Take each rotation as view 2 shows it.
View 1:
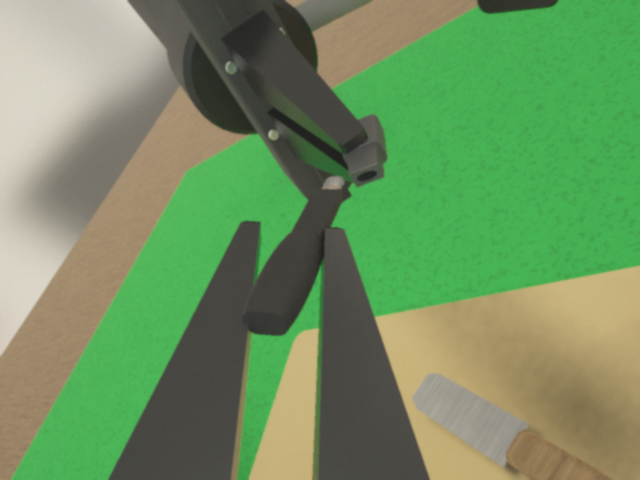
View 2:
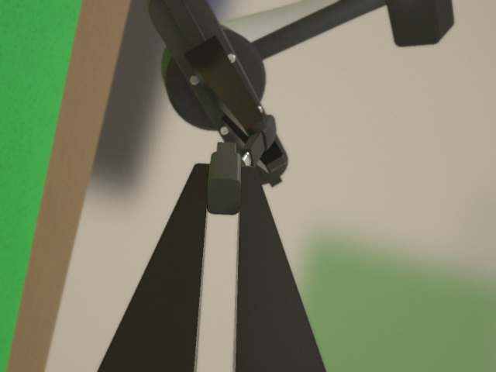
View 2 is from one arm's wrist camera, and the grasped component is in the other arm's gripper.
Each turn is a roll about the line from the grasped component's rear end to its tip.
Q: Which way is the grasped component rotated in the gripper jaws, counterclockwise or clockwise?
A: clockwise

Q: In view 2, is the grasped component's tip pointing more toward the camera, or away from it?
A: toward
